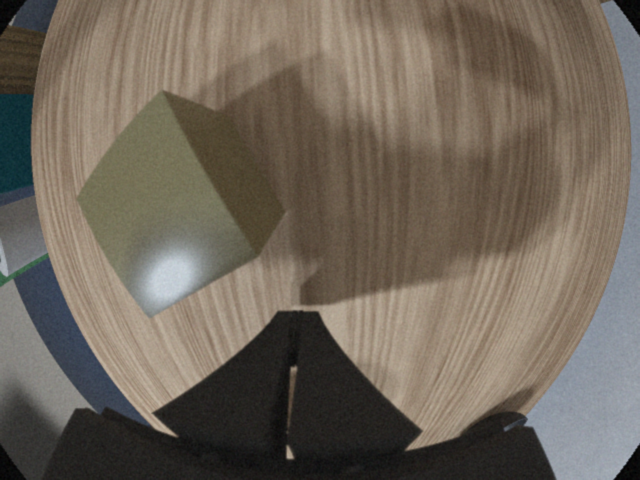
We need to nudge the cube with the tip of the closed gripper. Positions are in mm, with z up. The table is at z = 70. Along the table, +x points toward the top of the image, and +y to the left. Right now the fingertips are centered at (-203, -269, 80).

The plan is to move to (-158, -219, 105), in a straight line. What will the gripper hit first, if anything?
The cube

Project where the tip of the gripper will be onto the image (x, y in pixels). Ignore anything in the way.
(145, 244)
